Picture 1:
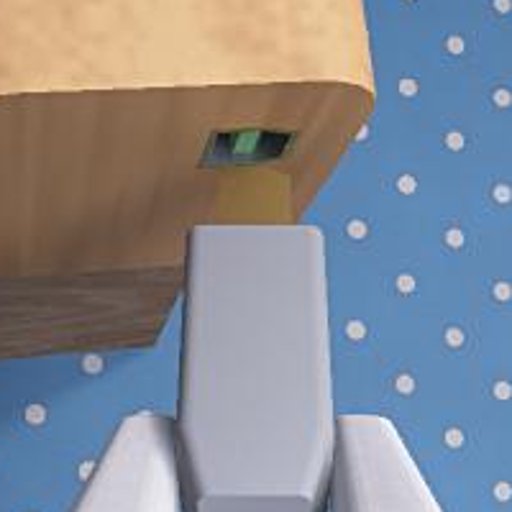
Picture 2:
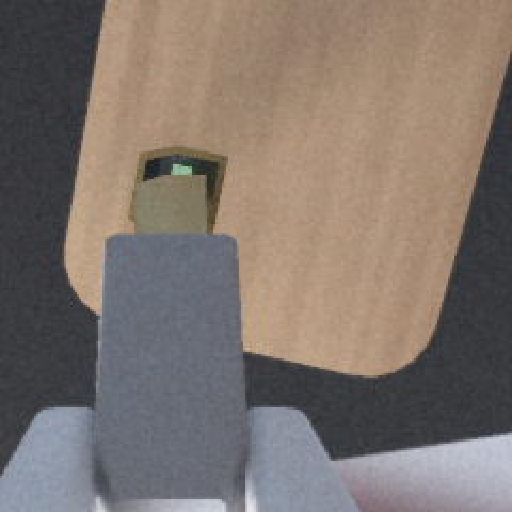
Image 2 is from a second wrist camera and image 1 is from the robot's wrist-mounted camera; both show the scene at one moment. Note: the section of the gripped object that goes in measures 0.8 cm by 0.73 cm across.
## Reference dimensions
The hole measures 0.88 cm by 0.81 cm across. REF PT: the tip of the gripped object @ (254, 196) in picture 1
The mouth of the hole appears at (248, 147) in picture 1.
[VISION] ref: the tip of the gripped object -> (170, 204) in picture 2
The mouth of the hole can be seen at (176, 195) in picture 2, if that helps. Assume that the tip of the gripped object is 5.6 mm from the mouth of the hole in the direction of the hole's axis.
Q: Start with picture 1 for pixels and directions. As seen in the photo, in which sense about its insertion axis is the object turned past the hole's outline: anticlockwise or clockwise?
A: anticlockwise
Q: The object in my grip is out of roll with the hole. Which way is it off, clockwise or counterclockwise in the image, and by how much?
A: Counterclockwise, by 9.0°.
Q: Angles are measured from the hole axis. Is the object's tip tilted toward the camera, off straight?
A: No.
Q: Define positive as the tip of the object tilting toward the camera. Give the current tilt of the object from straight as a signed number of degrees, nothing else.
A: -34.0
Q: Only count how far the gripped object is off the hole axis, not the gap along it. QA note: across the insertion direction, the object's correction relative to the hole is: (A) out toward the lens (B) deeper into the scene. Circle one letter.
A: B
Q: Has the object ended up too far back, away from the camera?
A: No
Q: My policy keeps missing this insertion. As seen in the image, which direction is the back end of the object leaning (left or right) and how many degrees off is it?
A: Left, 4.8 degrees
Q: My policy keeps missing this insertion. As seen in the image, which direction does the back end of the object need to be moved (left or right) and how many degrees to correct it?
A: Right, 4.8 degrees
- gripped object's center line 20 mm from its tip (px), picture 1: (254, 328)
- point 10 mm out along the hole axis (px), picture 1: (261, 239)
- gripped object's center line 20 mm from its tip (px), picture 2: (170, 334)
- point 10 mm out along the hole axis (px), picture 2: (164, 201)
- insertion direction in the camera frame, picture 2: [0.13, -0.31, 0.94]
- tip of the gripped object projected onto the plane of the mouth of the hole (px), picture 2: (177, 201)
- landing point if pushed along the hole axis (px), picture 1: (247, 145)
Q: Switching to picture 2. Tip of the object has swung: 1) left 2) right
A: 1
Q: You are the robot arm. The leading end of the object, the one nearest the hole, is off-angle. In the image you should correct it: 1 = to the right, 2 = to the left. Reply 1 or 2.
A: 1
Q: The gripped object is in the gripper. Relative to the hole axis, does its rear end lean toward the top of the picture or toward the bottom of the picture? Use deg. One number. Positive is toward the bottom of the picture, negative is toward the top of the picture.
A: 33.6
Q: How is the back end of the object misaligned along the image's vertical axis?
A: Tilted down
